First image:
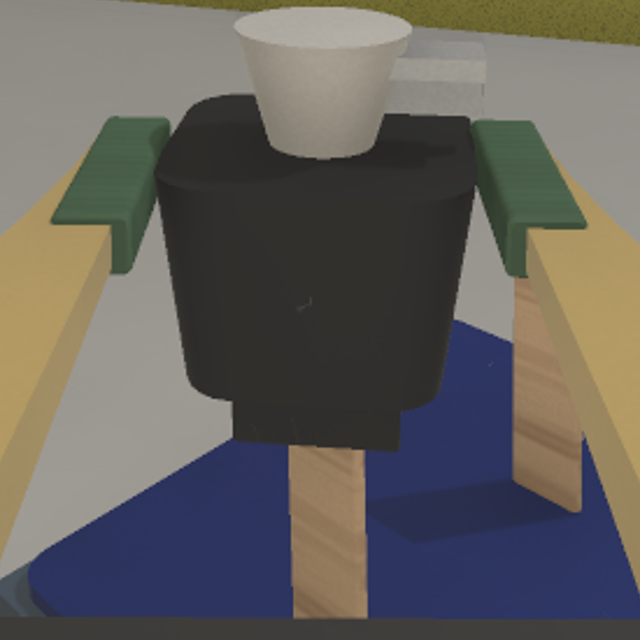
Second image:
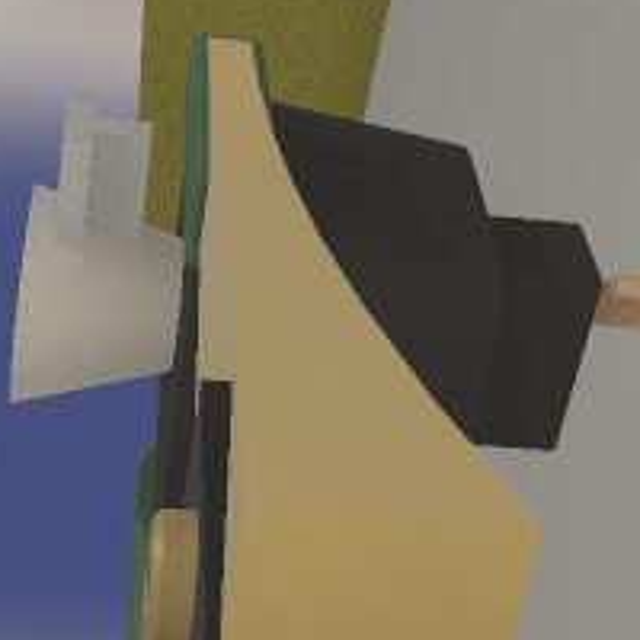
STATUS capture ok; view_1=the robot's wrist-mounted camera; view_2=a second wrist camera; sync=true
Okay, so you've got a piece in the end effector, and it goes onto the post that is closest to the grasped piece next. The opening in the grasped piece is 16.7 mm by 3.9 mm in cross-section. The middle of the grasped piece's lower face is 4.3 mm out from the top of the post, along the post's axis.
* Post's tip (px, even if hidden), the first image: x=324, y=420
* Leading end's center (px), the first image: x=318, y=423
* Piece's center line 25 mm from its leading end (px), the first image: x=320, y=265
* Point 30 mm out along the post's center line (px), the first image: x=319, y=236
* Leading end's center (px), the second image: x=567, y=337
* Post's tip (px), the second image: x=592, y=299
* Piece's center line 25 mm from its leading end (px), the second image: x=346, y=319
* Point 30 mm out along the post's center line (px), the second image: x=335, y=280
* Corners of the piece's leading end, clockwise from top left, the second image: x=580, y=220, x=605, y=281, x=555, y=454, x=535, y=387
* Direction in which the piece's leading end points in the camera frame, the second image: [0.99, 0.11, 0.11]
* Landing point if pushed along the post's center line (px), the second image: x=605, y=340
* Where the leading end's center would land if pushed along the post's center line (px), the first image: x=319, y=450

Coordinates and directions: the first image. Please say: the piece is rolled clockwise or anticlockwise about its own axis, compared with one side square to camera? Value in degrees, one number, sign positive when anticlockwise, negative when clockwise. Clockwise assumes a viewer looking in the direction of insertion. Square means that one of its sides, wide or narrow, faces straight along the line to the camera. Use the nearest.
-5.2

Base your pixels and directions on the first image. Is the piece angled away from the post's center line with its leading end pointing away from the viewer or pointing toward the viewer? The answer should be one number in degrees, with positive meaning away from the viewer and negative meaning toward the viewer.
2.2

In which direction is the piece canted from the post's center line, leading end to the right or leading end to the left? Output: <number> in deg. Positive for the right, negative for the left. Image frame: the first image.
-2.0

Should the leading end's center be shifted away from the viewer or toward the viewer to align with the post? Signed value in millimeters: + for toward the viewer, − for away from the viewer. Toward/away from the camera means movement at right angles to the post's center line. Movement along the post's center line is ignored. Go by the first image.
-7.1

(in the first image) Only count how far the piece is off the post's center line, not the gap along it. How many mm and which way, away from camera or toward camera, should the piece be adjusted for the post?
7.1 mm away from the camera.

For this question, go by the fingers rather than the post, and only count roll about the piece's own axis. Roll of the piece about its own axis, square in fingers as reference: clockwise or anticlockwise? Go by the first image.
Clockwise

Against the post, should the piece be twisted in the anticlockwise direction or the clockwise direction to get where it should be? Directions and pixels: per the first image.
clockwise

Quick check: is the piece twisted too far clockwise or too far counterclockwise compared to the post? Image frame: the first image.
counterclockwise

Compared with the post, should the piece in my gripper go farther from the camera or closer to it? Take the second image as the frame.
It should go farther from the camera.

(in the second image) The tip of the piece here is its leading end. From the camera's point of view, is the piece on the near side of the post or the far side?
The near side.
